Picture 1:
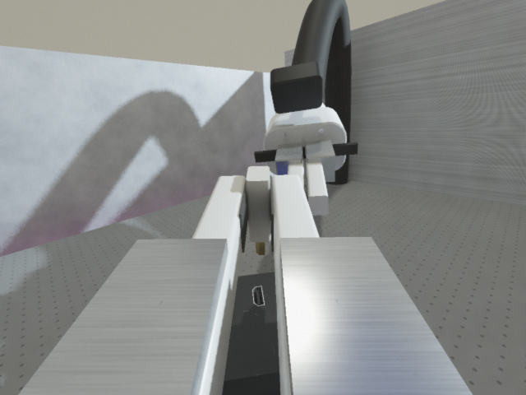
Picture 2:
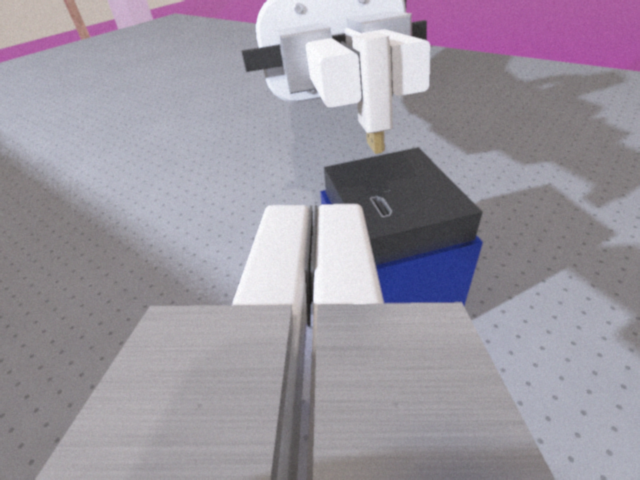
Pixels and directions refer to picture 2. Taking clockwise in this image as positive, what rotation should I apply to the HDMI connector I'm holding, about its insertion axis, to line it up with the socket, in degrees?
-8°
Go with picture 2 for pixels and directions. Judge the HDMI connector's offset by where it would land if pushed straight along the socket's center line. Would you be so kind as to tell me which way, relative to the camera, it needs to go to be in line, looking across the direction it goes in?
Away from the camera
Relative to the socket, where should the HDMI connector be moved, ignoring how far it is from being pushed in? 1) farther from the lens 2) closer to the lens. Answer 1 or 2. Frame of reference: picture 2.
1
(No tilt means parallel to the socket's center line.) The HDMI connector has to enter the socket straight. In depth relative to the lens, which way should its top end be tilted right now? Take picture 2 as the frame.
Toward the lens
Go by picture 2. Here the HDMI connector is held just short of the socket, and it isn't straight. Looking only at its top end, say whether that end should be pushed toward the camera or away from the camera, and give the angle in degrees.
Toward the camera, 8°
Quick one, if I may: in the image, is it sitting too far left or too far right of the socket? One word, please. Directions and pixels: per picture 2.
left
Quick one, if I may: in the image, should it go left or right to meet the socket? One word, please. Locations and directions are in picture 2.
right
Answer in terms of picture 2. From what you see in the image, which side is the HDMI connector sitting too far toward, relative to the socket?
The left
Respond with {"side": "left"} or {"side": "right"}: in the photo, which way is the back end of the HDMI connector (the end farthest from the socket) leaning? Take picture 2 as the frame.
{"side": "left"}
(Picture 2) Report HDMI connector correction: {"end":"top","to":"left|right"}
{"end":"top","to":"right"}
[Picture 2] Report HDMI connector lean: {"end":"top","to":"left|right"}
{"end":"top","to":"left"}
